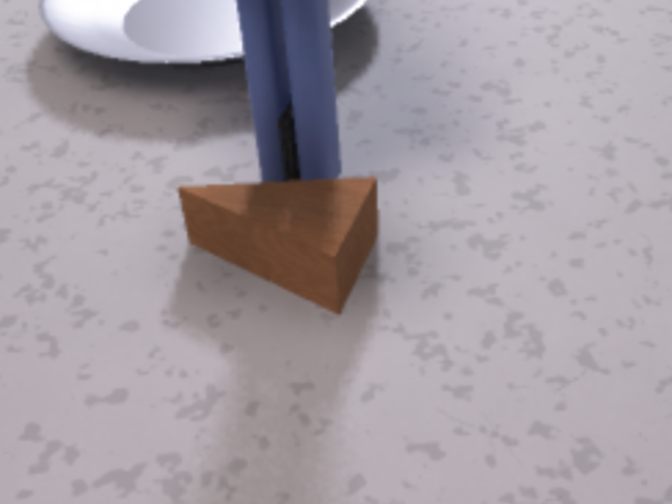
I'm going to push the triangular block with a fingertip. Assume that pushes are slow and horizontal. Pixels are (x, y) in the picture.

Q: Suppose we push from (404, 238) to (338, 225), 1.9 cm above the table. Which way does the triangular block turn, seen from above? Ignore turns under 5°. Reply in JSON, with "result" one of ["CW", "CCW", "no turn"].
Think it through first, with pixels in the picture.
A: In the picture, it goes mostly left.
The center of mass is at (298, 234). Projected to the push's height, it's at (296, 218).
The push's line passes through the center of mass.
Pushing left, through the center of mass, slides it with almost no turn.
Answer: {"result": "no turn"}
